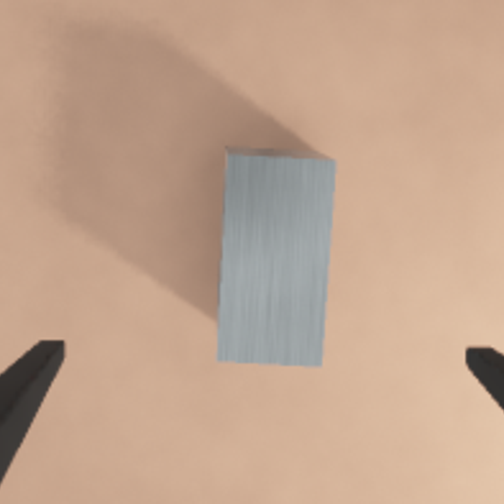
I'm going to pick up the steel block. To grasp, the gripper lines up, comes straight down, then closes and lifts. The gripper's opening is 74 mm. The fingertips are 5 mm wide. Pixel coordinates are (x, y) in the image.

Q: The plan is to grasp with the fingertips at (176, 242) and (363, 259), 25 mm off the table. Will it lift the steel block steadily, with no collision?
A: Yes.
